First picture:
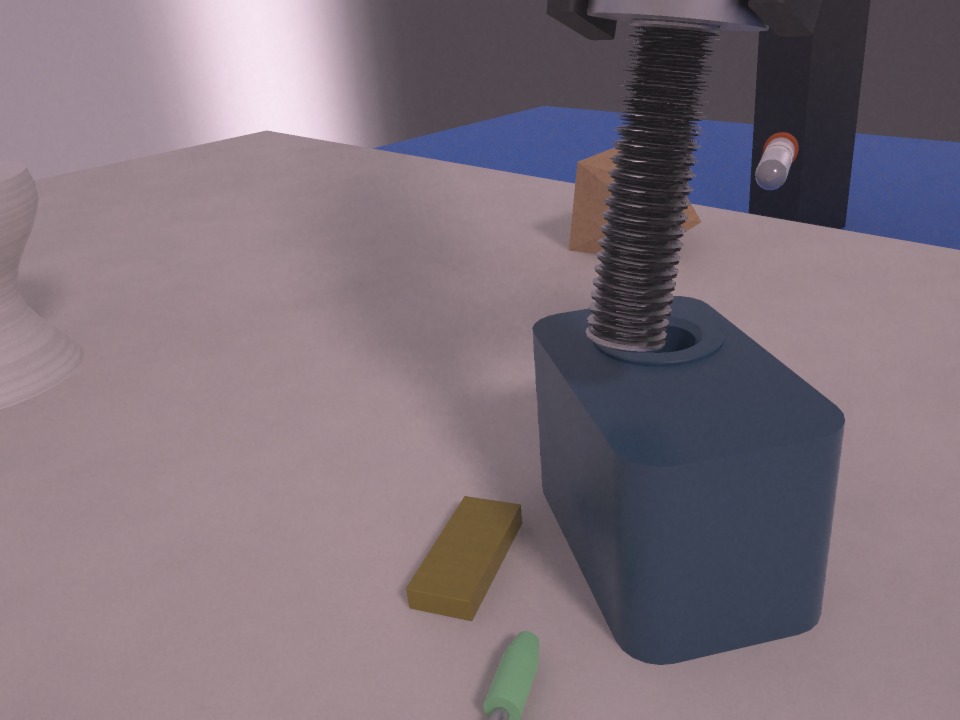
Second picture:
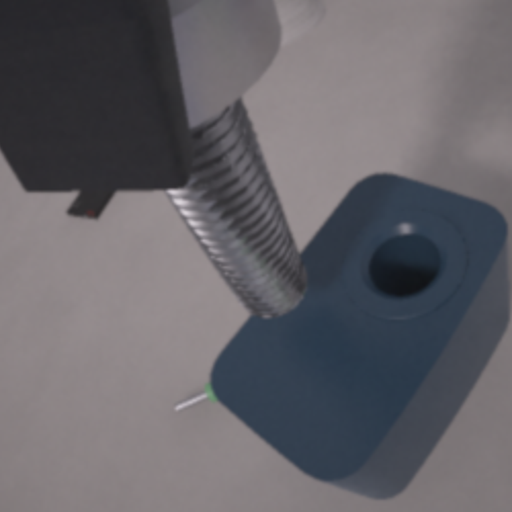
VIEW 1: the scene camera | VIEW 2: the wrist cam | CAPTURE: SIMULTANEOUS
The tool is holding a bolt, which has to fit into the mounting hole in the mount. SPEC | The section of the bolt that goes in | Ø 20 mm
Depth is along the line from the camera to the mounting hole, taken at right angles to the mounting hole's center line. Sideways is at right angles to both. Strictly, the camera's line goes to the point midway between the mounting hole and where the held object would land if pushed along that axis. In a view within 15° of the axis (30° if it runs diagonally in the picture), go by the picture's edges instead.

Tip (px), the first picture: (624, 339)
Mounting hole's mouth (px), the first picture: (657, 333)
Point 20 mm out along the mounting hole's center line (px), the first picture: (658, 266)
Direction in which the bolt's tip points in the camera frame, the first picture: [-0.09, 0.93, 0.35]
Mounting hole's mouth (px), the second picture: (403, 260)
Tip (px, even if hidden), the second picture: (272, 285)
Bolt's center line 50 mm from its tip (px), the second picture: (206, 157)
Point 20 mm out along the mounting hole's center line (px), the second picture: (386, 216)
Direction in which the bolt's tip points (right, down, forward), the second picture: [0.21, 0.60, 0.77]
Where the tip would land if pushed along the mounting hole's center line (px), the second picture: (291, 309)
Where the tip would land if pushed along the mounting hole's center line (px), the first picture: (625, 389)
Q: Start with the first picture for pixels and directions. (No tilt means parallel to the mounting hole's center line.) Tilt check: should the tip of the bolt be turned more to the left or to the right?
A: right
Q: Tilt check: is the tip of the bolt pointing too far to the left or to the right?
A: left
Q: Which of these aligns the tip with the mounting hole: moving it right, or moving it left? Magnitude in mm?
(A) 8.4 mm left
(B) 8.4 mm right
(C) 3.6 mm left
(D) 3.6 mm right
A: B
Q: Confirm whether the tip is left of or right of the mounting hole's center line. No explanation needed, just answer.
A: Left
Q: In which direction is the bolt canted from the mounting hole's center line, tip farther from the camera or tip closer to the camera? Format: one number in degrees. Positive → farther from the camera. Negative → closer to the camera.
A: -7
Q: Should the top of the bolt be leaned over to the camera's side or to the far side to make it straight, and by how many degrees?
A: To the camera's side, 7 degrees.
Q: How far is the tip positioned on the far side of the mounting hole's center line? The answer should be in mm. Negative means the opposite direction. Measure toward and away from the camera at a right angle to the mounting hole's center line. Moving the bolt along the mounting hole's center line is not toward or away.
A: -33.4
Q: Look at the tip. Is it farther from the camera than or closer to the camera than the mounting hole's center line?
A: Closer
